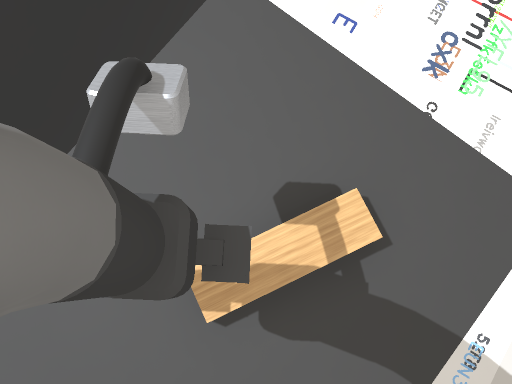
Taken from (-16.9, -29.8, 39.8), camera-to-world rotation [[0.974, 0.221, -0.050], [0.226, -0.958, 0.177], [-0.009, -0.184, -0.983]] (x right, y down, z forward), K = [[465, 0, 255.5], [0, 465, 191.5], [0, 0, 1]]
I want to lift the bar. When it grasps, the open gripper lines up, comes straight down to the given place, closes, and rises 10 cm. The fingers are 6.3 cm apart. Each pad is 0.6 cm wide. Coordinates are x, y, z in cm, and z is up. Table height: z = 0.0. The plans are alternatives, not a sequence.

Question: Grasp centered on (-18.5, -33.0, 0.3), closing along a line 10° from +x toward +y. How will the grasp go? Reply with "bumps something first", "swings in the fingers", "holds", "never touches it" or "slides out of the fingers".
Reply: slides out of the fingers

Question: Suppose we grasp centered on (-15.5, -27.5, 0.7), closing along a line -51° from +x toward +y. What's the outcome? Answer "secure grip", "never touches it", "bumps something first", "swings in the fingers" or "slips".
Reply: secure grip

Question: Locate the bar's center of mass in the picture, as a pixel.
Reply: (283, 254)

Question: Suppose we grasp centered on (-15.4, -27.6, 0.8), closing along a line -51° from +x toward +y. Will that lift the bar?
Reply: Yes.

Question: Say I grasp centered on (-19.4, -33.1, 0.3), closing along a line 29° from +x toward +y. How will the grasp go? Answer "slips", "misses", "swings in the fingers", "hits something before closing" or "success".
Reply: hits something before closing

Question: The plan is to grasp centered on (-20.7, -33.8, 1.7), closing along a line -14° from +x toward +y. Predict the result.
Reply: It slips out as the fingers close.

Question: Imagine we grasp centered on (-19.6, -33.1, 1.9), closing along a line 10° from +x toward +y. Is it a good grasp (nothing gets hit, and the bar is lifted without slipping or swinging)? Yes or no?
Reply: No

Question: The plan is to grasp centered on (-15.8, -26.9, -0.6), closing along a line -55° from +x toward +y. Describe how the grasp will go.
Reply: A finger hits the table on the way in.

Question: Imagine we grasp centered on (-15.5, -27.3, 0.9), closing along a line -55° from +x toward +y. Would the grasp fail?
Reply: No.

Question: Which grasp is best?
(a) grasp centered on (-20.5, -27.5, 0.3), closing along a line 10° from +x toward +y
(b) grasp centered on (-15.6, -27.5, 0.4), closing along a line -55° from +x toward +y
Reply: (b)

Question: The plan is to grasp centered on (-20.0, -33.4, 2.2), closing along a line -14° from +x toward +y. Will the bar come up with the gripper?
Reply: No.
